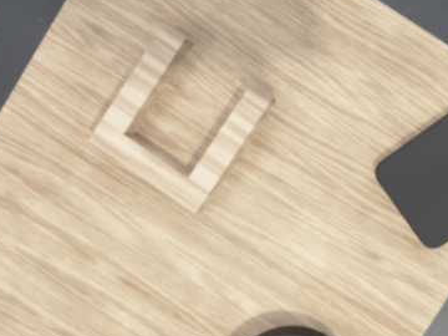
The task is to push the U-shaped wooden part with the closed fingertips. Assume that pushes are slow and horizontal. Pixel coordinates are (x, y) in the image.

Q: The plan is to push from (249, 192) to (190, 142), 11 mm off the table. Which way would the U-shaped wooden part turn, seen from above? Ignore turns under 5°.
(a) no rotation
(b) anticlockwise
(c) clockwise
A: a
